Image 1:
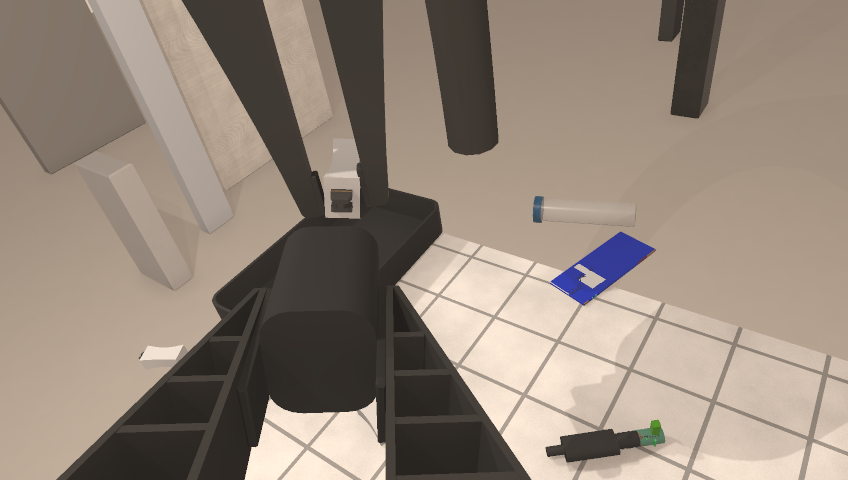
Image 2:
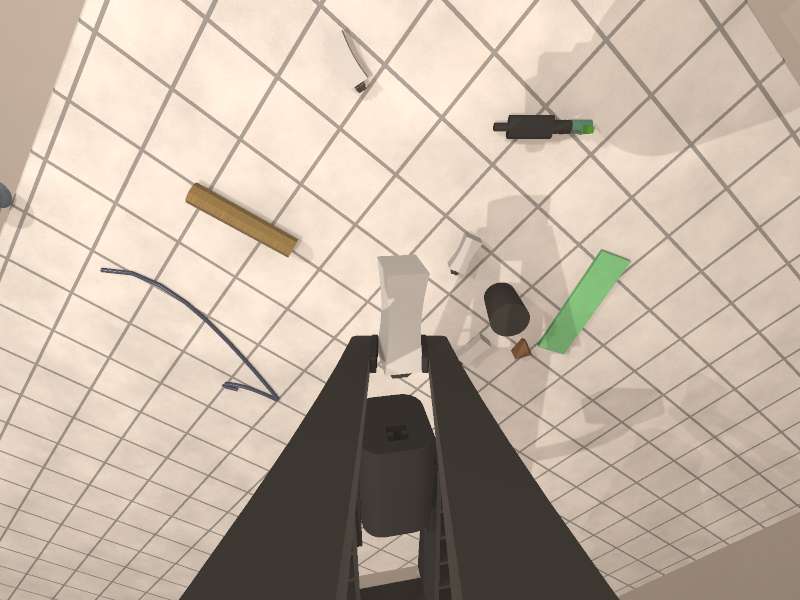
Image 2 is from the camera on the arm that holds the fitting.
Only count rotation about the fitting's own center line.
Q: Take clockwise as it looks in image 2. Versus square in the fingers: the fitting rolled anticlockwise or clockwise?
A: Anticlockwise
